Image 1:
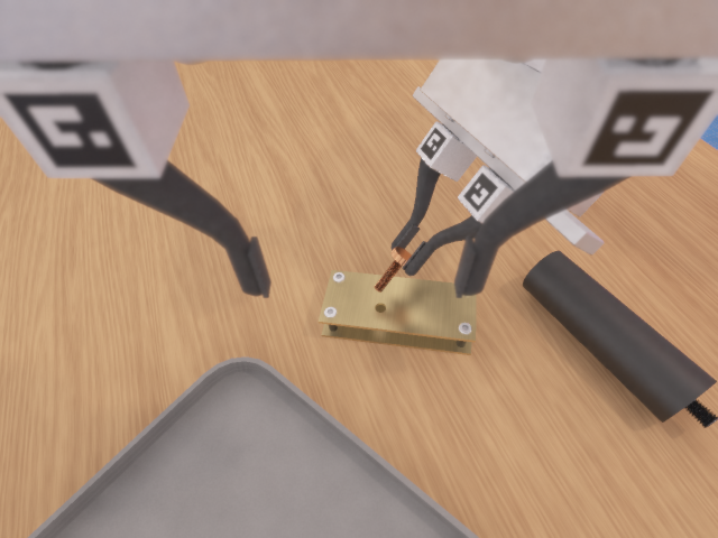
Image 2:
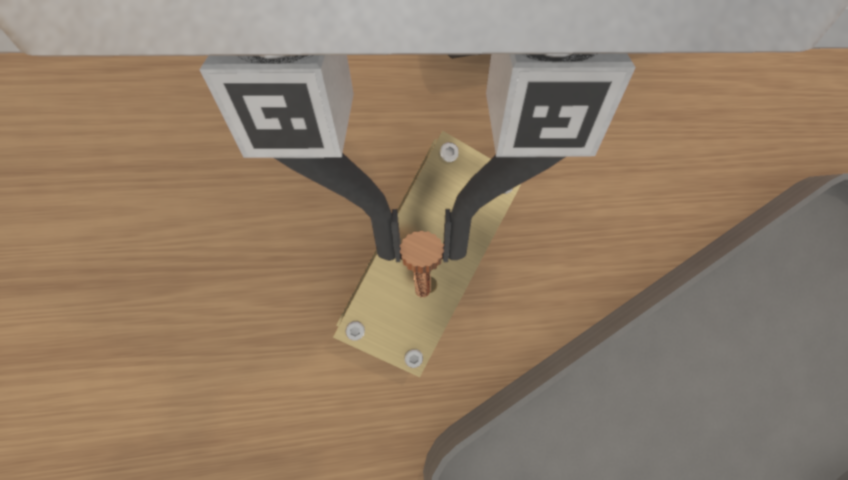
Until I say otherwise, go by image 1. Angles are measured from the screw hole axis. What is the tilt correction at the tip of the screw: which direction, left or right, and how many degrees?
Right, 35°
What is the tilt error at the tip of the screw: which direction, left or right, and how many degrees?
Left, 35°
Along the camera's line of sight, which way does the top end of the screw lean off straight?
Away from the camera
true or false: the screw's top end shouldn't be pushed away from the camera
true
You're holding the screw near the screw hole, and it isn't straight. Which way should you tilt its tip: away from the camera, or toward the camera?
away
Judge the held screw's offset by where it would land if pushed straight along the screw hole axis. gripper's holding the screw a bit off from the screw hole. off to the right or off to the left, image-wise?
to the left
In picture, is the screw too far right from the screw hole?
No
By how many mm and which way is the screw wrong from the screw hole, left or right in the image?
1.1 mm left
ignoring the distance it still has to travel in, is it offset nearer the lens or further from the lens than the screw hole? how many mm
further from the lens, 3.9 mm
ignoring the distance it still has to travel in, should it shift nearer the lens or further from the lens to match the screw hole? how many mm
nearer the lens, 3.9 mm
